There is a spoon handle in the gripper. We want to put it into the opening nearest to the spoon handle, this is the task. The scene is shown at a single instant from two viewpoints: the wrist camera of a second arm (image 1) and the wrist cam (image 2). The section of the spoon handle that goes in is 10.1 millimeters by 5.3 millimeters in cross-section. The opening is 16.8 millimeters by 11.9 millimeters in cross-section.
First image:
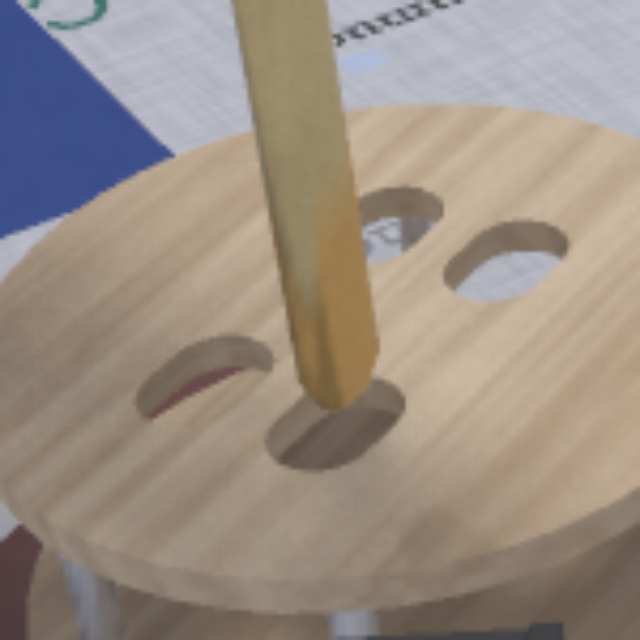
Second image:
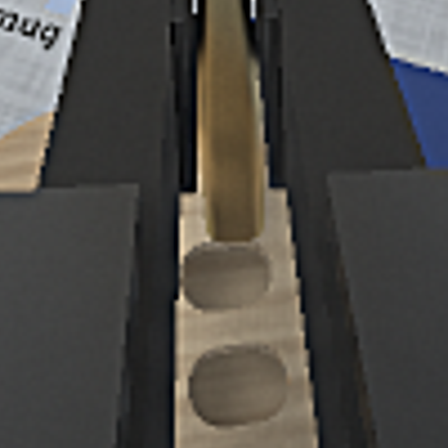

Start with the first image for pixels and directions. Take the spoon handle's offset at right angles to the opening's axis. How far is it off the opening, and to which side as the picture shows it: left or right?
1 mm to the right
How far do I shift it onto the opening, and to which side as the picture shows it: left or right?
1 mm to the left
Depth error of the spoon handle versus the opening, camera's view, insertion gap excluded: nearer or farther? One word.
nearer
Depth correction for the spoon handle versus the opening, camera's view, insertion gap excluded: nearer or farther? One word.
farther
